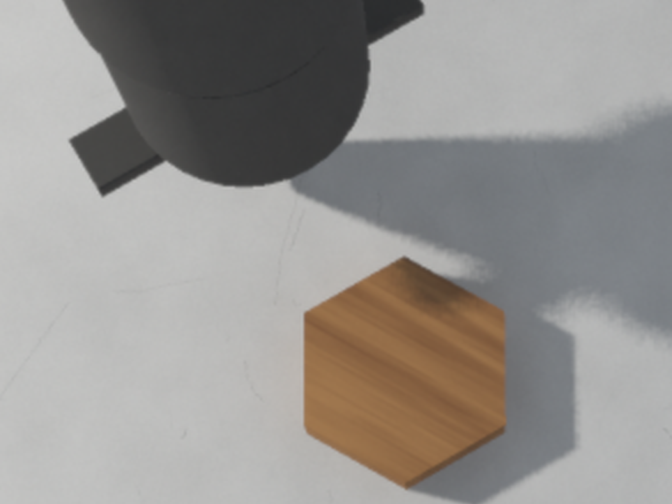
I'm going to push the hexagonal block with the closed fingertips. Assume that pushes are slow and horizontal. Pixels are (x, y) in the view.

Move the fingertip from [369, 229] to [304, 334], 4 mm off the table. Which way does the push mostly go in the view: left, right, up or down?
down

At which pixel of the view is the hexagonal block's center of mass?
[405, 373]

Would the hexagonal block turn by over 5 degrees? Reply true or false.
true
